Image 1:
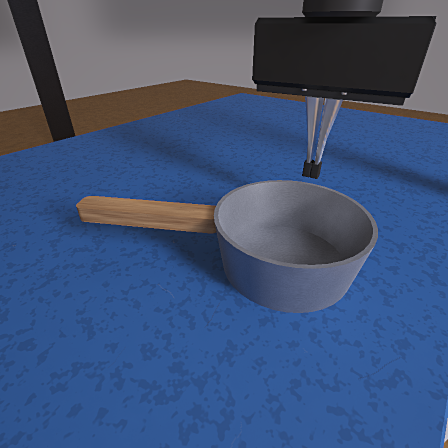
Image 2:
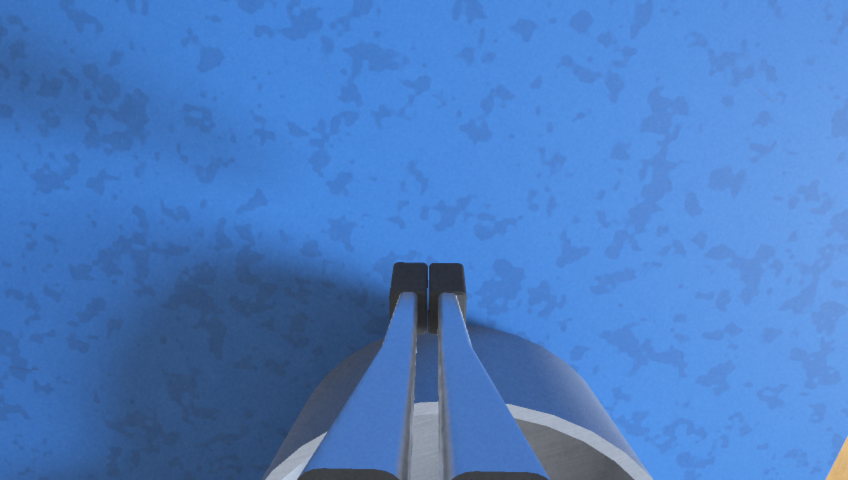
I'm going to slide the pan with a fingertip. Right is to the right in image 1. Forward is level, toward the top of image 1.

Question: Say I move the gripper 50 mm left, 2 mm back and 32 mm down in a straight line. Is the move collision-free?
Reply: Yes.
